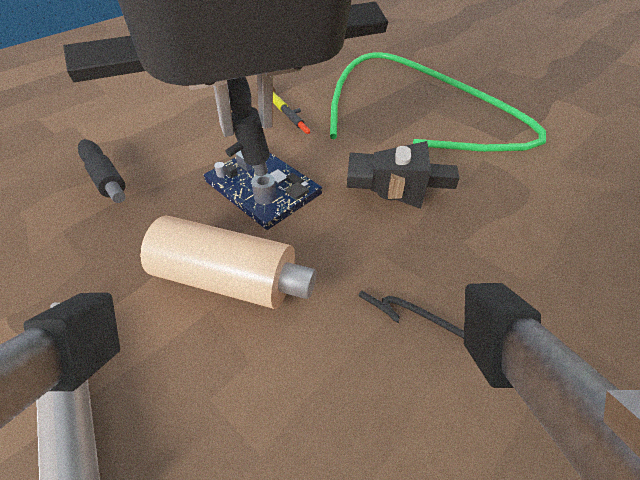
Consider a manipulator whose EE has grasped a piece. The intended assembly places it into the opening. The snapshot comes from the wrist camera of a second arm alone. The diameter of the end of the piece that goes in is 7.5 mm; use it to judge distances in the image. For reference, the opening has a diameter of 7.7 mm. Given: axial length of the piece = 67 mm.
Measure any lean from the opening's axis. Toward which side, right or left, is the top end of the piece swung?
left
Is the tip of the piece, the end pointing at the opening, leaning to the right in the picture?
Yes
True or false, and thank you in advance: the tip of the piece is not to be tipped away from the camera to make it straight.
True
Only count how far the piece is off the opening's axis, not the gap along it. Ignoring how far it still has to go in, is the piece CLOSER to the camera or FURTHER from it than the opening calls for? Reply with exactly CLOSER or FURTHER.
FURTHER
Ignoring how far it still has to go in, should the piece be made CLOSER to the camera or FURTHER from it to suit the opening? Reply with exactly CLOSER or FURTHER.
CLOSER
